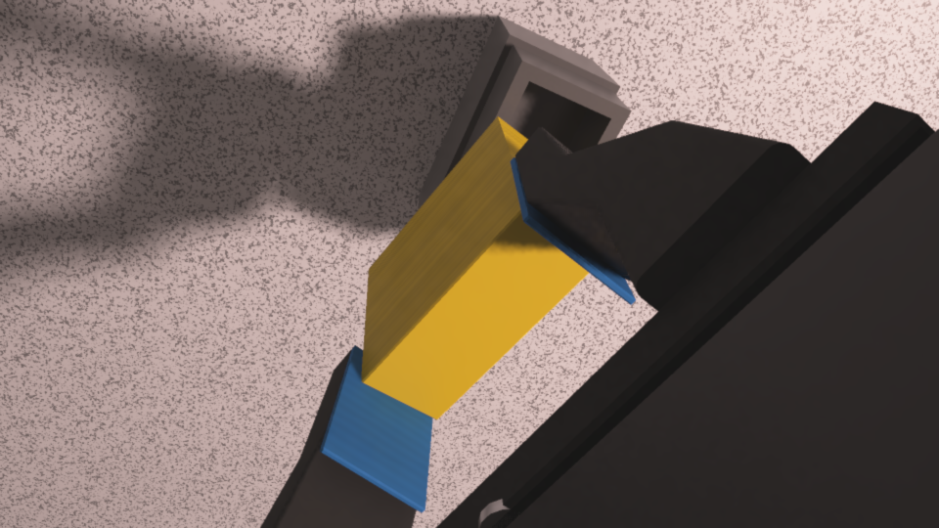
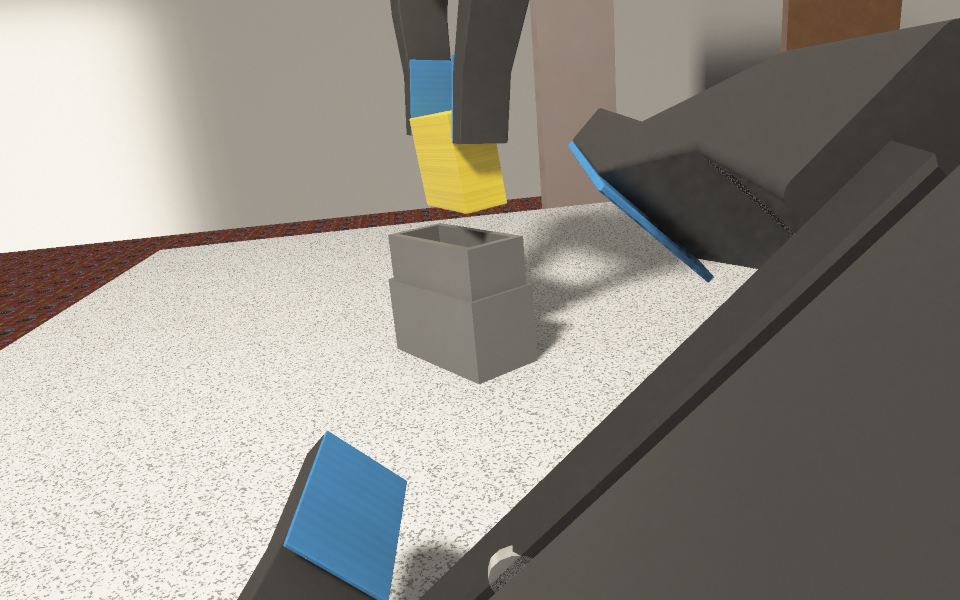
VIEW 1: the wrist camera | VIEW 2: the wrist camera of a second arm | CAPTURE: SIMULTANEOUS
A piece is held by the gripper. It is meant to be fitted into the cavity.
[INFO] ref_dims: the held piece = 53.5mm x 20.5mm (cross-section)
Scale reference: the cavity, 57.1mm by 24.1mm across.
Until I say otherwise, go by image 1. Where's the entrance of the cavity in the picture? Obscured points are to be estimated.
(521, 195)

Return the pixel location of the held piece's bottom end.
(460, 217)

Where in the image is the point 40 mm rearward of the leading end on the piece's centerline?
(475, 310)

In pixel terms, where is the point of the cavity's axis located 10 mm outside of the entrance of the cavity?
(526, 209)

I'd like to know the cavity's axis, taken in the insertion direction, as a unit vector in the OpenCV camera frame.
[-0.04, -0.47, 0.88]

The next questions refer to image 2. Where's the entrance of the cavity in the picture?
(452, 235)

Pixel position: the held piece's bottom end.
(464, 204)

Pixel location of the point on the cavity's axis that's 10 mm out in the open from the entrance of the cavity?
(450, 214)

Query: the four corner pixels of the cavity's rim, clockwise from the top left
(398, 233), (438, 225), (511, 236), (468, 247)

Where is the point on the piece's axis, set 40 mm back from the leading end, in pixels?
(448, 121)

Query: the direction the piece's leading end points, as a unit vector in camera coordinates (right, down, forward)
[0.18, 0.94, 0.30]

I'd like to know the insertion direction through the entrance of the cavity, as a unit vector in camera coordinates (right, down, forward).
[0.09, 0.95, 0.30]

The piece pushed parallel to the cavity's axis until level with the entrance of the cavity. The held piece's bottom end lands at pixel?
(467, 227)

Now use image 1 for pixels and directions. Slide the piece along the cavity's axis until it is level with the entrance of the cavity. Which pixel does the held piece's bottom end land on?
(459, 200)

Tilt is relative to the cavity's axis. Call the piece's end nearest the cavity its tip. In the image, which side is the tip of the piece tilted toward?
Left

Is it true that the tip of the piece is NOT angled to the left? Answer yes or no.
no

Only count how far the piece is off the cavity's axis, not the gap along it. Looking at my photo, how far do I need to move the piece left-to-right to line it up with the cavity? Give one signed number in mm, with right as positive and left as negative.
+17.1 mm

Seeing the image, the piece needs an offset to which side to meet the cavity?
The right

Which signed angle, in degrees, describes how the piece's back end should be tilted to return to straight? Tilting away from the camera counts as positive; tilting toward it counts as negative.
-5°

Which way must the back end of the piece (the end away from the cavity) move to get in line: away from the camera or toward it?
Toward it

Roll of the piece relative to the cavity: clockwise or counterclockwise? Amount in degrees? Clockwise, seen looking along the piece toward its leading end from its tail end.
Clockwise, 15 deg

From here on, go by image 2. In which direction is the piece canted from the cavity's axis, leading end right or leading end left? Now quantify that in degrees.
Right, 6 deg

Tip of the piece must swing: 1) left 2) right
1

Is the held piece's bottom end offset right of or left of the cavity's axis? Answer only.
Right
